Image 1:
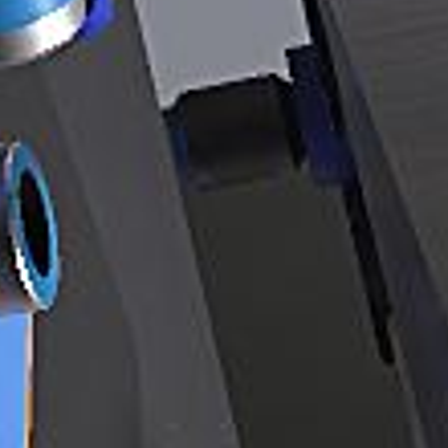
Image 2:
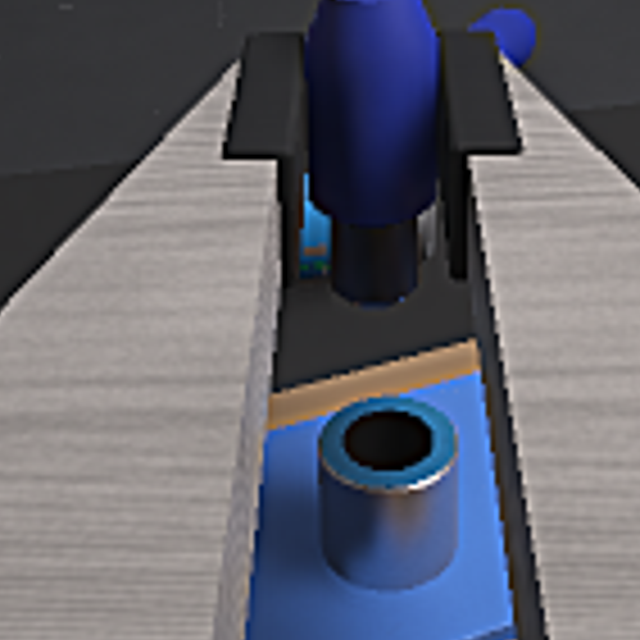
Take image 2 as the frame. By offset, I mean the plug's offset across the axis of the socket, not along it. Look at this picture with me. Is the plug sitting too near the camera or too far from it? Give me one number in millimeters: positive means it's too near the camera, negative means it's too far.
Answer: -9 mm

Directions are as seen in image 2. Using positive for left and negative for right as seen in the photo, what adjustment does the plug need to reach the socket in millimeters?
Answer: -1 mm

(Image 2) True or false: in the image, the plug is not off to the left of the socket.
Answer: False

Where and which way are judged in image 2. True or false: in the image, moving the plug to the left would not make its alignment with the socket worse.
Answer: False
